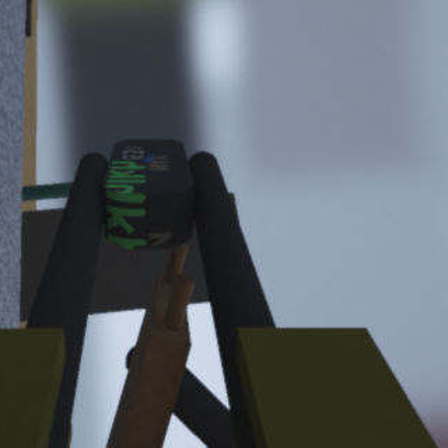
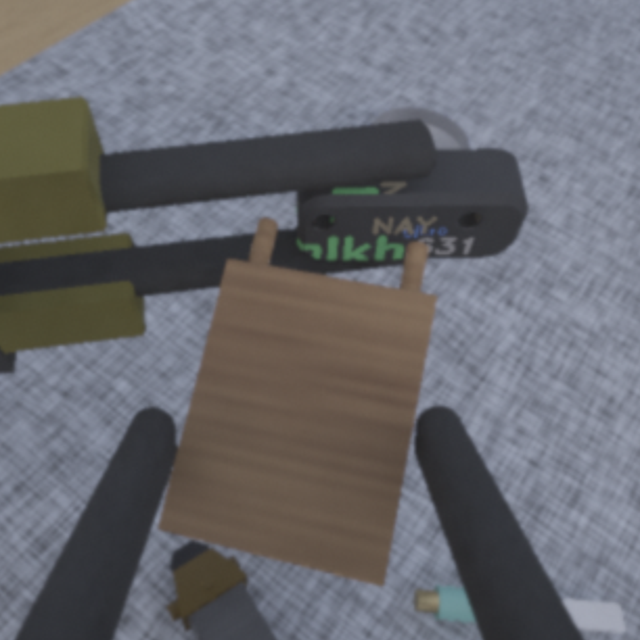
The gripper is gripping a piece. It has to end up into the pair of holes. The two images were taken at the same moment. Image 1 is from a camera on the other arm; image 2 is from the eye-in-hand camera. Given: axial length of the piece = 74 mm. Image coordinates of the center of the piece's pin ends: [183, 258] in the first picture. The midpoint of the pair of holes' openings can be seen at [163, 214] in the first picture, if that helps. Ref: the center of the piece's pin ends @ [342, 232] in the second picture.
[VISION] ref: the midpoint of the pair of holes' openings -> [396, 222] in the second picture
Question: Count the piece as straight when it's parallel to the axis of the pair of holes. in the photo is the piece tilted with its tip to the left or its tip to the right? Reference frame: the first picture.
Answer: right

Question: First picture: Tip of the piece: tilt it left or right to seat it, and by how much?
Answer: Left by 16.3°

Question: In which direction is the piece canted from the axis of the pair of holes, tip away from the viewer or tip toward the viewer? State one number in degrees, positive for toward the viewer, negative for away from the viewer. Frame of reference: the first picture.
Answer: -14.5

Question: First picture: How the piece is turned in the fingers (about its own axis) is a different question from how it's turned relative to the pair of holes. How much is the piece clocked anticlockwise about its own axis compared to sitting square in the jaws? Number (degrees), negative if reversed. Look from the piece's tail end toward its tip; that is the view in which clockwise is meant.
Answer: +6.1

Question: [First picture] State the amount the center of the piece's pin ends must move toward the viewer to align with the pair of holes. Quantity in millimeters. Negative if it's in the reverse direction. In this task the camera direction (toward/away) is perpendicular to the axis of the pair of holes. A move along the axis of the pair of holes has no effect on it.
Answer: -13.7

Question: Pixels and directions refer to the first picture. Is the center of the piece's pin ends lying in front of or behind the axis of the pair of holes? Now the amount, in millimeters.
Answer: in front, 13.7 mm

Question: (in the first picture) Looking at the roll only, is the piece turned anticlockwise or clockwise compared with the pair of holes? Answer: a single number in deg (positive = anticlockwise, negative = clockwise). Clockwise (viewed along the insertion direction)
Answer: +4.0

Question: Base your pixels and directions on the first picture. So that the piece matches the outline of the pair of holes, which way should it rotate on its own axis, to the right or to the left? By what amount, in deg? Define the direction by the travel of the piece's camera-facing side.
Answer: right, 4.0°
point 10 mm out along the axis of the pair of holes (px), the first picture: [163, 244]
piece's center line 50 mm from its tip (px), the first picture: [134, 429]
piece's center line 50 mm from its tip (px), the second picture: [295, 442]
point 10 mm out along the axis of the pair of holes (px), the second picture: [400, 254]
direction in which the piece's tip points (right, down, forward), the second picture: [0.22, -0.95, 0.22]
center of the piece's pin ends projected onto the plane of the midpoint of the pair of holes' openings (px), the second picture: [341, 208]
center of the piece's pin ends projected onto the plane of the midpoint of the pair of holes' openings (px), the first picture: [183, 234]

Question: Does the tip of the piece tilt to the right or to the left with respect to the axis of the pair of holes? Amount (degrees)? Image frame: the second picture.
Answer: right, 15.4°
